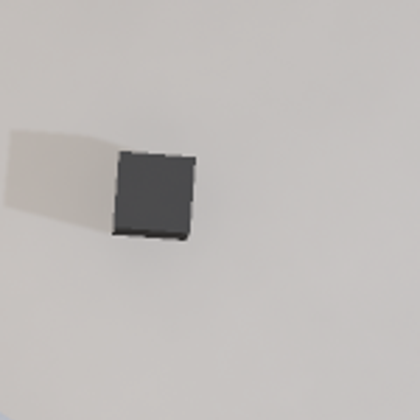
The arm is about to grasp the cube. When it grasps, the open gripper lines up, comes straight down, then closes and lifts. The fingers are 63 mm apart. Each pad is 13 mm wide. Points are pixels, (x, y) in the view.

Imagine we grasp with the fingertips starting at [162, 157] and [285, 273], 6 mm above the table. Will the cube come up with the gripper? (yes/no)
no
